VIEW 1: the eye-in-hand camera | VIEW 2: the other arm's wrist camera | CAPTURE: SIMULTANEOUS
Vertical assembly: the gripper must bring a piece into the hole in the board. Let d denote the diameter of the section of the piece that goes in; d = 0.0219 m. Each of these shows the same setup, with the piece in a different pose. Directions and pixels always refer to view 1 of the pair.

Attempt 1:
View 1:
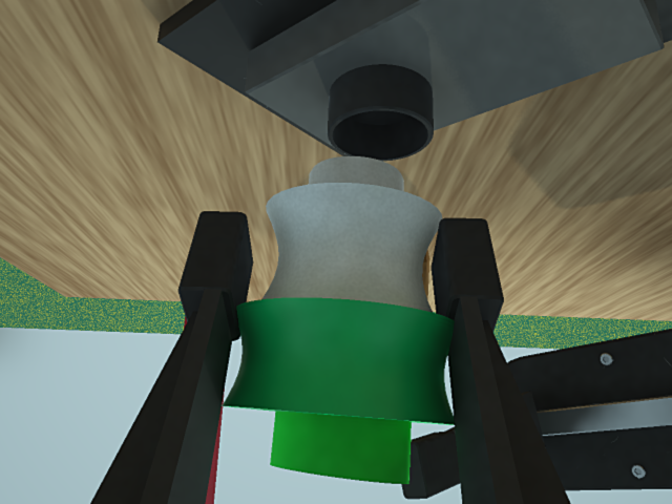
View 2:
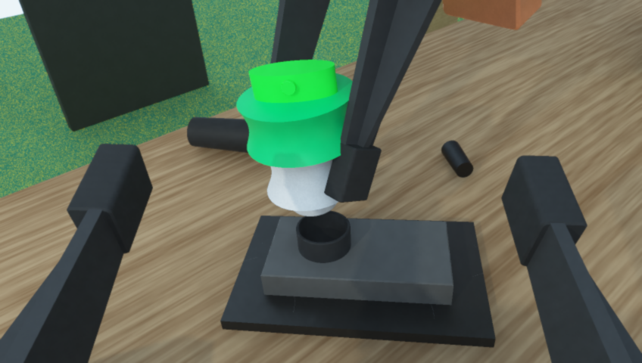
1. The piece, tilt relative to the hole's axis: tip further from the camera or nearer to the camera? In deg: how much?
2.5° nearer
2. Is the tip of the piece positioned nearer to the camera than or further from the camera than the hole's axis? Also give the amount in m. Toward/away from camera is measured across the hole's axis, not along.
0.001 m nearer
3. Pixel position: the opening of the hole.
[380, 137]

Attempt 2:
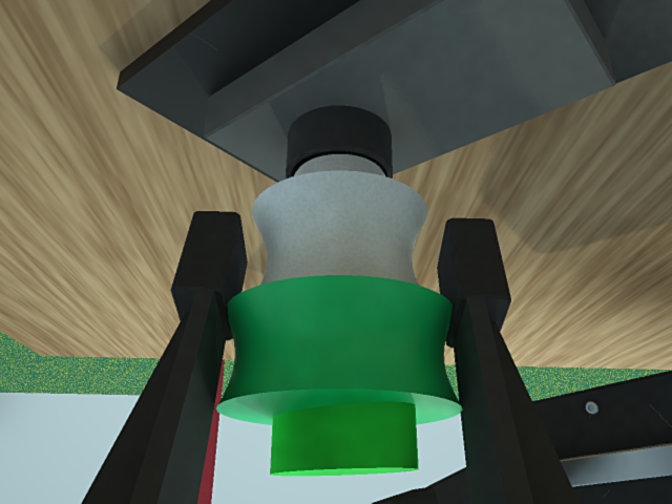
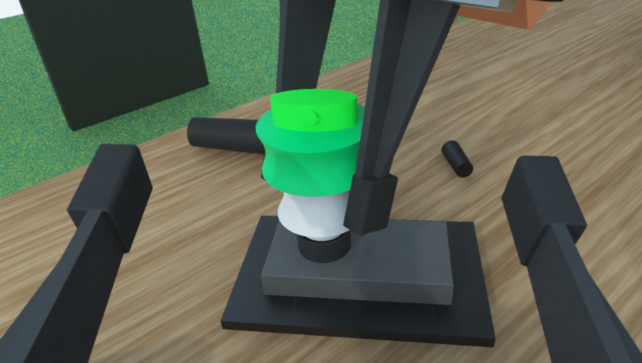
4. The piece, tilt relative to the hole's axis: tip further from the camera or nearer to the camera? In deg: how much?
0.0°
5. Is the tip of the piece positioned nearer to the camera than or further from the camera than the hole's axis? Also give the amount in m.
0.000 m
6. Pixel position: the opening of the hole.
[339, 178]

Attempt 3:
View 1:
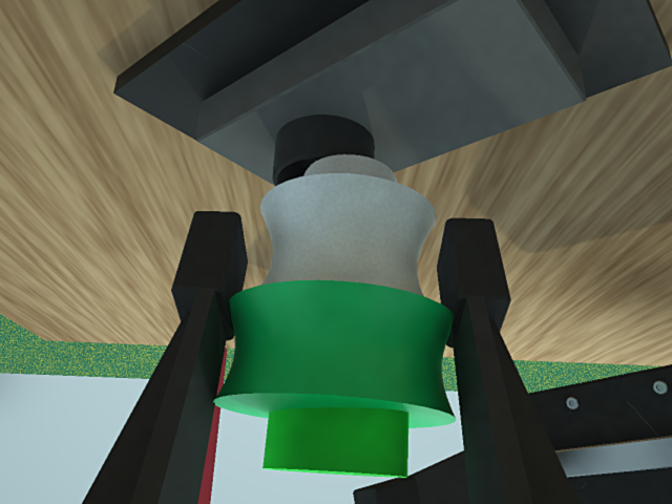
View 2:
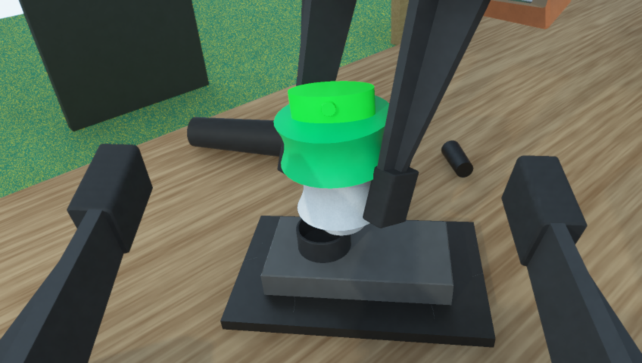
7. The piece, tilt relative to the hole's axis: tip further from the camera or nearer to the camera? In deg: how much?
0.8° nearer
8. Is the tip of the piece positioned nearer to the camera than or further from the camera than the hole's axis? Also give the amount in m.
0.007 m nearer
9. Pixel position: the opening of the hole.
[323, 183]

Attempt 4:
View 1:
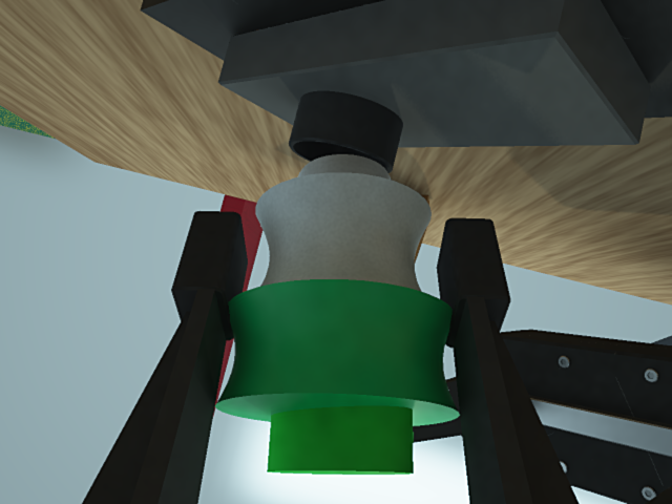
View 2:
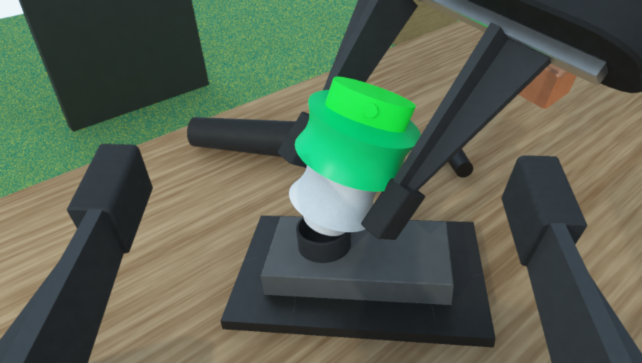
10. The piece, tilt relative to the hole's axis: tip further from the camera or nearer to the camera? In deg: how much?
18.3° further
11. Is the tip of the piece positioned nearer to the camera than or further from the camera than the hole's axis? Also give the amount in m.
0.000 m
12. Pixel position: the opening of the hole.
[339, 159]
